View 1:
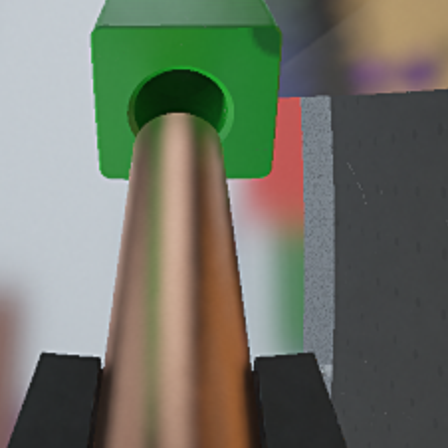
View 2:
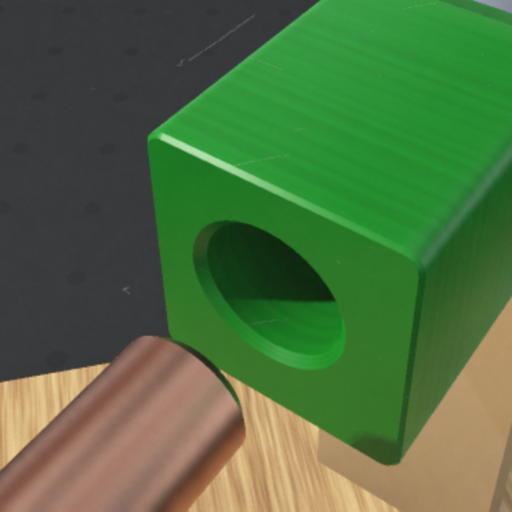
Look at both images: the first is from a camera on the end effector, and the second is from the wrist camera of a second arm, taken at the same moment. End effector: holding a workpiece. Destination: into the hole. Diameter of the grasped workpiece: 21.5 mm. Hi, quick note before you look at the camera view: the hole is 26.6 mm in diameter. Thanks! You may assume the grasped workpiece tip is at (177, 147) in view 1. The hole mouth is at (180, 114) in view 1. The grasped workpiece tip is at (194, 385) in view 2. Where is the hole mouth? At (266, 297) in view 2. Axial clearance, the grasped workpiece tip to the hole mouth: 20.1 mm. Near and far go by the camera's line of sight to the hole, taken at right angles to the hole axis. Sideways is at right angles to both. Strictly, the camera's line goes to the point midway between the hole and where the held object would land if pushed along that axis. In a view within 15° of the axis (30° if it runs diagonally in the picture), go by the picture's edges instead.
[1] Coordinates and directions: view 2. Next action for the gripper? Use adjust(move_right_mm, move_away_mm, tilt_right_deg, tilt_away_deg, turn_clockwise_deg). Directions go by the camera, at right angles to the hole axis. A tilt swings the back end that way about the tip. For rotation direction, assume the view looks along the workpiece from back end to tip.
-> adjust(-1.1, 1.5, 0, 0, 0)
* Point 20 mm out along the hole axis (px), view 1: (181, 152)
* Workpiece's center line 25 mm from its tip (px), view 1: (177, 210)
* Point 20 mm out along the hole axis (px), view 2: (186, 382)
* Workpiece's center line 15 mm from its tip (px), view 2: (124, 460)
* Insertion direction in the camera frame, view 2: [0.56, -0.52, 0.64]
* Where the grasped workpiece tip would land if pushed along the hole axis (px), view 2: (274, 298)
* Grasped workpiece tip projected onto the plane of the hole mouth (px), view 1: (177, 109)

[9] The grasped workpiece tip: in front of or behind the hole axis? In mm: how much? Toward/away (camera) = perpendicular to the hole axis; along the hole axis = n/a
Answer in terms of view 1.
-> 1.7 mm in front
